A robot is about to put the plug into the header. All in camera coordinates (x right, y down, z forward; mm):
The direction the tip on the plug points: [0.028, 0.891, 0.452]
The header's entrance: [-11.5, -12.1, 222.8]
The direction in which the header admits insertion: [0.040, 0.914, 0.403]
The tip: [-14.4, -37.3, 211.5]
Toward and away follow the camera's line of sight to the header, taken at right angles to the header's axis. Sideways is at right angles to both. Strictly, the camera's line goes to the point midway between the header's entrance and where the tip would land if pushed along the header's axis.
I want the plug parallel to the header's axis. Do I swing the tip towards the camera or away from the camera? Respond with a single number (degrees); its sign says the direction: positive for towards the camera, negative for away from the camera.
3
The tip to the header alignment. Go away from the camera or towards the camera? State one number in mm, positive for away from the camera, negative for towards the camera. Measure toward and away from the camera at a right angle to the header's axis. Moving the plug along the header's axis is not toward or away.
0.1
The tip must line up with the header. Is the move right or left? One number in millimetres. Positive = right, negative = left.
1.8
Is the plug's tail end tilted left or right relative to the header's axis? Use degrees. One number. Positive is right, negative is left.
0
